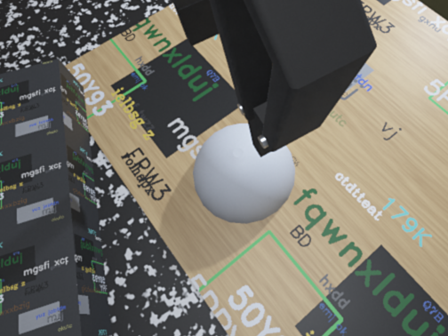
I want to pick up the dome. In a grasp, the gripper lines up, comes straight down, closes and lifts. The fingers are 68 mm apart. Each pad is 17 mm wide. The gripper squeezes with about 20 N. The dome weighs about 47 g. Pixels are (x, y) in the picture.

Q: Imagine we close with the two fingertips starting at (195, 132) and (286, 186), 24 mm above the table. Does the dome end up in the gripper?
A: No.
